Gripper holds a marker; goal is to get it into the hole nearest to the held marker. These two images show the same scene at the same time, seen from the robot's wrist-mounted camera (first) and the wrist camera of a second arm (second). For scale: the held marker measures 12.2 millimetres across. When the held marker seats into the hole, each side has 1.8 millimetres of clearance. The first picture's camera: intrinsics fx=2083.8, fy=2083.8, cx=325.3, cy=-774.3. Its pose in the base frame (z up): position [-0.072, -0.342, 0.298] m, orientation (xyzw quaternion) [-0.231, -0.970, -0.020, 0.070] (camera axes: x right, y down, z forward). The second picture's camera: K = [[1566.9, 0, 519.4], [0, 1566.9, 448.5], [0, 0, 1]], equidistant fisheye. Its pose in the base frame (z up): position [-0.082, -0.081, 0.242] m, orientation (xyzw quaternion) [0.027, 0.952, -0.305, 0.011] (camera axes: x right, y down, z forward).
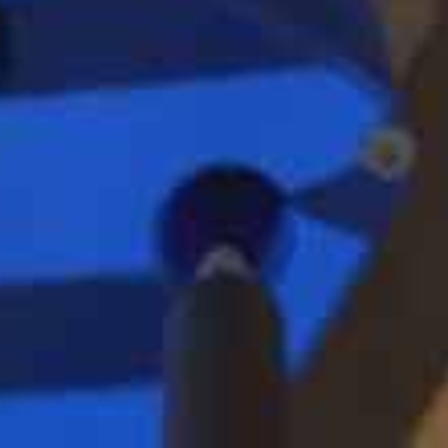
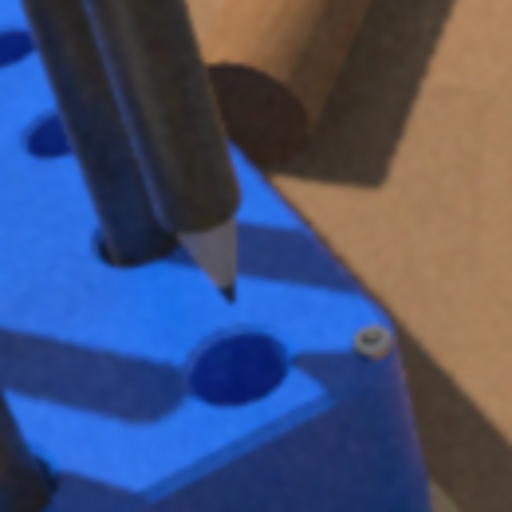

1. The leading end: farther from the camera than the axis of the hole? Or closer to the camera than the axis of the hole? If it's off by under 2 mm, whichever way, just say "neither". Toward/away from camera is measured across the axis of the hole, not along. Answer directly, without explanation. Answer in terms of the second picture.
farther
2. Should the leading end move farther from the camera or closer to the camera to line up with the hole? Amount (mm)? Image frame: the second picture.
3.0 mm closer
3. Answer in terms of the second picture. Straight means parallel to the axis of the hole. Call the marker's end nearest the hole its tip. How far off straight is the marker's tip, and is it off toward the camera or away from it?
3°, away from the camera
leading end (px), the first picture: [222, 243]
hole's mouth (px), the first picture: [229, 239]
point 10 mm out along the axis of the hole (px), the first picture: [228, 277]
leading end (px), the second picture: [231, 301]
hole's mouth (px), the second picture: [238, 364]
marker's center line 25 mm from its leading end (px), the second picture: [190, 174]
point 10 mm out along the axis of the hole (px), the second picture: [222, 315]
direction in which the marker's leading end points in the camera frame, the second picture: [0.10, 0.63, 0.77]
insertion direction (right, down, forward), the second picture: [0.11, 0.66, 0.74]
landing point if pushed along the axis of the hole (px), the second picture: [246, 347]
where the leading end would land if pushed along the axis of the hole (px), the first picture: [223, 207]
